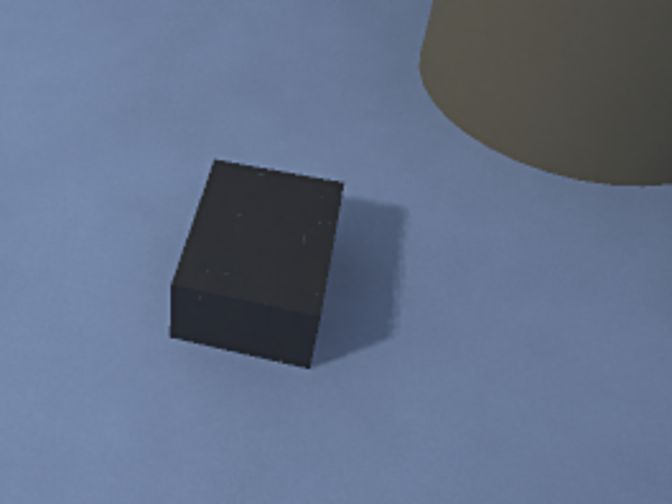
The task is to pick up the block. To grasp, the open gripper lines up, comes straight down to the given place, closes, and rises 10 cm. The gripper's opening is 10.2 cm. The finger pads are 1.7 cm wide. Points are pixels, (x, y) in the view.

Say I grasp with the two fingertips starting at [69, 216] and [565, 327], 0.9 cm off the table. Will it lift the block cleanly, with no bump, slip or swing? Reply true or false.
true
